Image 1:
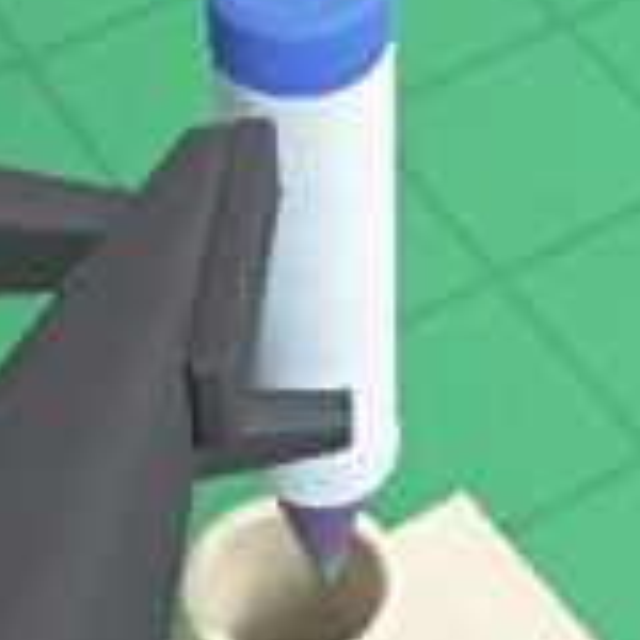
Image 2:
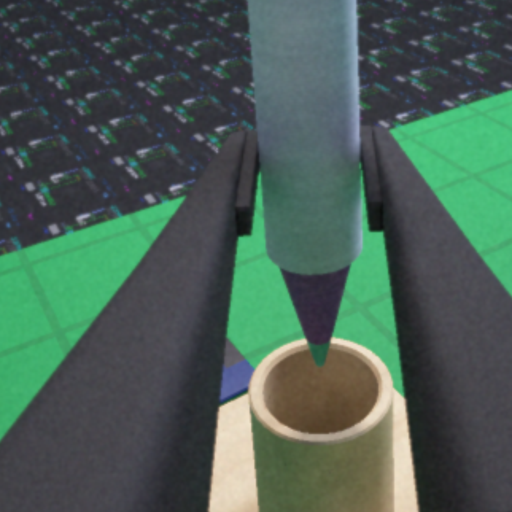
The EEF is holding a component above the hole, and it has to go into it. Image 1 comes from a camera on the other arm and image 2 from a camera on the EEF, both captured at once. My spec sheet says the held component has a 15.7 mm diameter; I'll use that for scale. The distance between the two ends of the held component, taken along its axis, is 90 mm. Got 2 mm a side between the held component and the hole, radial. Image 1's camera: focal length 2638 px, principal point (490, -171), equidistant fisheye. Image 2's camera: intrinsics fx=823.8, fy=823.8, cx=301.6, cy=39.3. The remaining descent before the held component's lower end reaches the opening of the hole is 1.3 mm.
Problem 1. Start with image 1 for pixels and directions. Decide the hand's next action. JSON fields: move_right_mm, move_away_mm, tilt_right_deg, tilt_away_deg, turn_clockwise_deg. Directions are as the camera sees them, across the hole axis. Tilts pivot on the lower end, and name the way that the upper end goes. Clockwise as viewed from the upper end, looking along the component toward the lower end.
{"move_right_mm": -3.6, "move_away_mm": 0.2, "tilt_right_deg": 0, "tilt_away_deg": 0, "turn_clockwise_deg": 0}
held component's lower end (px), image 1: (325, 575)
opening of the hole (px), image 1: (292, 582)
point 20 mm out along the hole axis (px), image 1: (285, 475)
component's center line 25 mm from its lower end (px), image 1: (318, 438)
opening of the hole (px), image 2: (320, 385)
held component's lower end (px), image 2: (320, 363)
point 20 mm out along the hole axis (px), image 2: (315, 286)
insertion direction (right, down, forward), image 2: [0.05, 0.94, 0.34]
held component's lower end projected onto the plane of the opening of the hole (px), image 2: (320, 369)
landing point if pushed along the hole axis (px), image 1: (326, 582)
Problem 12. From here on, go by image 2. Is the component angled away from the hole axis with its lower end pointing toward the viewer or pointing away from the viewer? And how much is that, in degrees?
0 degrees
